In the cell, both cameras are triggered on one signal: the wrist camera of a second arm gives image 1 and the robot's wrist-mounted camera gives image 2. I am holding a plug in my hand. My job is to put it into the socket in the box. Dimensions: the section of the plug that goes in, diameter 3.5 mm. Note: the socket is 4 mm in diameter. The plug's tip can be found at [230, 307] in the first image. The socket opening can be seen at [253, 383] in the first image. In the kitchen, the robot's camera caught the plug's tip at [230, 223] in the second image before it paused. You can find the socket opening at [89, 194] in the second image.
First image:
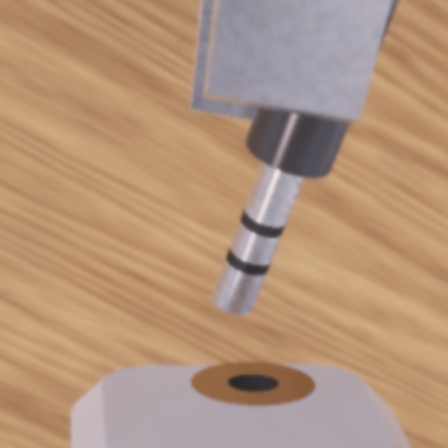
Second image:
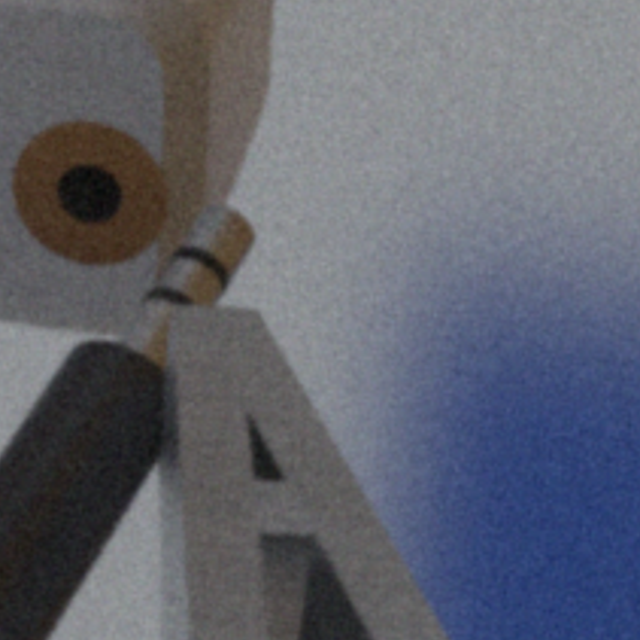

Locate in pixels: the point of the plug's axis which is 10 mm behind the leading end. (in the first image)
[271, 200]
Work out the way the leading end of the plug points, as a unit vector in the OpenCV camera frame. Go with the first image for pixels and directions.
[-0.31, 0.77, 0.55]
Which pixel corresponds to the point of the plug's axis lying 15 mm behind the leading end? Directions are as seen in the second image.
[115, 402]
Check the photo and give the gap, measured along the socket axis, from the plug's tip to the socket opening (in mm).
3.2
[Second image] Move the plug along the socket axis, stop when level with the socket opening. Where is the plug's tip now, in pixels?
[239, 199]
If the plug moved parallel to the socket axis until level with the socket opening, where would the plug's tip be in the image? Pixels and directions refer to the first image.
[229, 344]
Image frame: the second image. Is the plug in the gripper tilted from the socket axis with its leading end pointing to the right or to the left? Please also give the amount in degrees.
7.7° right
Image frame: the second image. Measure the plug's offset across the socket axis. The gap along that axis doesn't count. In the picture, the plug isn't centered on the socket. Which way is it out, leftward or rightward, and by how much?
Rightward, 8.1 mm
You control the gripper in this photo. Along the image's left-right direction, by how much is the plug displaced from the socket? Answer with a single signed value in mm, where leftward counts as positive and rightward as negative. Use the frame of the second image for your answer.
-8.1 mm
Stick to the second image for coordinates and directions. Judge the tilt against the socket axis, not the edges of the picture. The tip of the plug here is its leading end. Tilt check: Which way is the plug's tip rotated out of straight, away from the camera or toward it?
The tip is rotated 19.4° toward the camera.
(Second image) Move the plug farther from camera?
Yes
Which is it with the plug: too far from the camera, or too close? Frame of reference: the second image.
Too close to the camera, 3.8 mm.
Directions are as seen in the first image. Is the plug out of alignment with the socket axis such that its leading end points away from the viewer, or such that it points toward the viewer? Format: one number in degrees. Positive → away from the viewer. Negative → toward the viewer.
12.2
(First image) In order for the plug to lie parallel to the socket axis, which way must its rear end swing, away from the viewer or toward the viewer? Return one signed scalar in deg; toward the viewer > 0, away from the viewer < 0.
-12.2
